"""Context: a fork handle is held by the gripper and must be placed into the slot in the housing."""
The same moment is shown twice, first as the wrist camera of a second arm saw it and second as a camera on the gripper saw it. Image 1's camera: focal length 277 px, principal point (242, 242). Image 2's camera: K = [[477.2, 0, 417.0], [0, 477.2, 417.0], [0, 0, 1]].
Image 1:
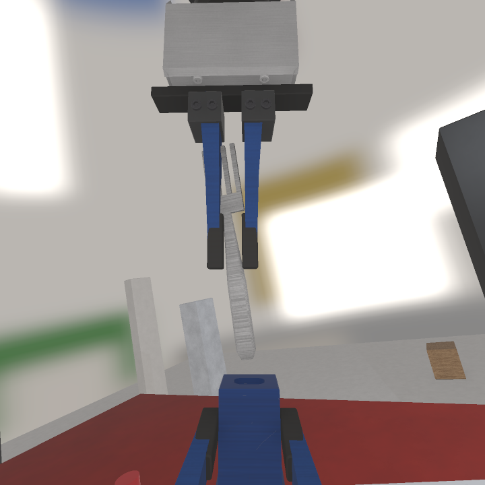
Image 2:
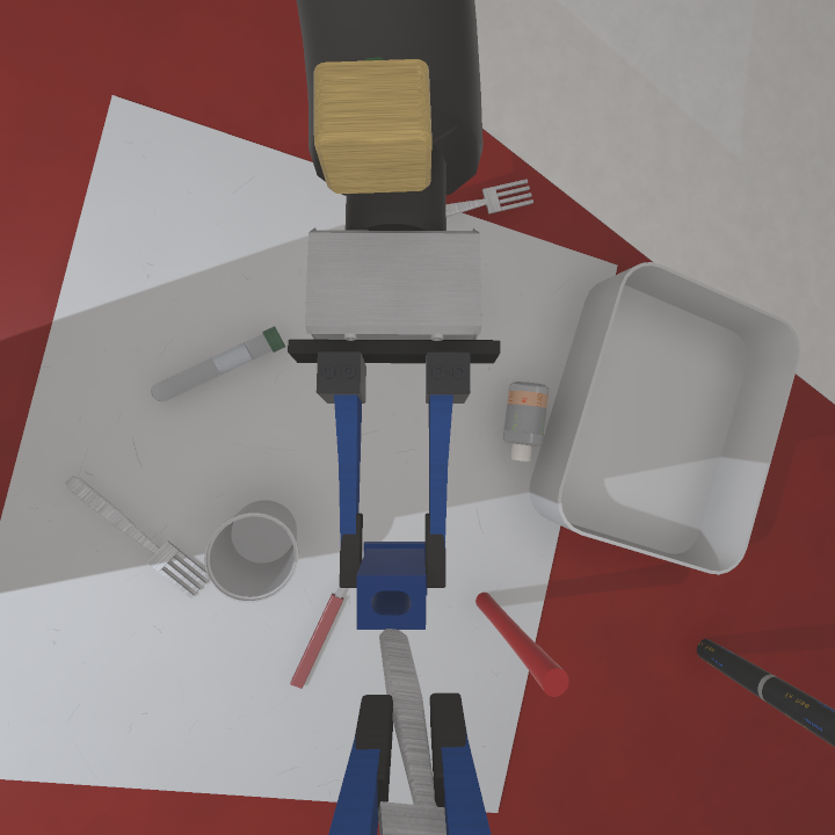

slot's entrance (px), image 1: (249, 380)
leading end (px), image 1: (247, 359)
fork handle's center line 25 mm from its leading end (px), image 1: (239, 305)
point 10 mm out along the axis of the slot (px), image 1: (248, 357)
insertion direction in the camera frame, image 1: [0.01, 0.99, -0.15]
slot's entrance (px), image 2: (391, 603)
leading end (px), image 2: (392, 632)
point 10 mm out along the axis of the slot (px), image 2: (389, 614)
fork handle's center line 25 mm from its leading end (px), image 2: (400, 673)
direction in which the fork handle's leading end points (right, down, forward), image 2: [-0.14, -0.03, 0.99]
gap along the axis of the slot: 0.0074 m
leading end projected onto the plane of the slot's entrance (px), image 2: (393, 623)
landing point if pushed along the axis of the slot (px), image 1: (247, 375)
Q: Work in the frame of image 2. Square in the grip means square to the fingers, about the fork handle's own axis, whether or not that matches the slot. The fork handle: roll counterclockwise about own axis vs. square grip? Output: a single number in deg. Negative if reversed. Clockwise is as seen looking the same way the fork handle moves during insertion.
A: -14
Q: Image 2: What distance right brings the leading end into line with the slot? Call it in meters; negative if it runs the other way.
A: -0.0016
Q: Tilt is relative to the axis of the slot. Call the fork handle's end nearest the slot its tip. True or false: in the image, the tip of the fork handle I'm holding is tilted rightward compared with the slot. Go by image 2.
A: False
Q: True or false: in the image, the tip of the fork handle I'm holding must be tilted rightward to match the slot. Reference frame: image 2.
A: True
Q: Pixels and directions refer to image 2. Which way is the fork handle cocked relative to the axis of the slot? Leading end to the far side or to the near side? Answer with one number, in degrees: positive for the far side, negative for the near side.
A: -1
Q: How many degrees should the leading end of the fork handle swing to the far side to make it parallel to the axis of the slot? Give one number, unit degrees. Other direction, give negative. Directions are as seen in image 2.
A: +1
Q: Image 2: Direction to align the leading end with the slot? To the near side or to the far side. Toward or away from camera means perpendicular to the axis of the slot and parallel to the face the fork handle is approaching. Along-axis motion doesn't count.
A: near side
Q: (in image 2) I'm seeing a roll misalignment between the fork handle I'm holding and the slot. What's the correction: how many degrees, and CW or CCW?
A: 12° CCW
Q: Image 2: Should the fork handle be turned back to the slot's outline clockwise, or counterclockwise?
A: counterclockwise
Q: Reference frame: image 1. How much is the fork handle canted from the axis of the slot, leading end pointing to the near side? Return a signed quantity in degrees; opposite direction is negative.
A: +2
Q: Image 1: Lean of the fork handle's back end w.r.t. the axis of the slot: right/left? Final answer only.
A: left
